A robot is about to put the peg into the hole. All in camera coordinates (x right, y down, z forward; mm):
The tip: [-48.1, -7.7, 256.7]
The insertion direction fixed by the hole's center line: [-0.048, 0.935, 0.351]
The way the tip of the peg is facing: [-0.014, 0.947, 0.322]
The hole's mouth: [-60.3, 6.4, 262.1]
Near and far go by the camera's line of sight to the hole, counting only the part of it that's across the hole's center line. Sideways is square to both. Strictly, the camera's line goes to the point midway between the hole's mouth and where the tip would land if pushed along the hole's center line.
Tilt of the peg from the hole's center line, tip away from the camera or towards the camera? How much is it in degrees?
Towards, 2.1 degrees
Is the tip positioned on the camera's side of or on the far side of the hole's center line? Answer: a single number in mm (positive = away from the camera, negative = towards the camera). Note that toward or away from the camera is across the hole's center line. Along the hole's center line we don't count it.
-2
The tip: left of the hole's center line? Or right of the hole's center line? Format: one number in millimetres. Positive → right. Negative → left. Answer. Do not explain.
+11
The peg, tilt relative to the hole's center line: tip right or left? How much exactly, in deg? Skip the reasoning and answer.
Right, 1.6 degrees
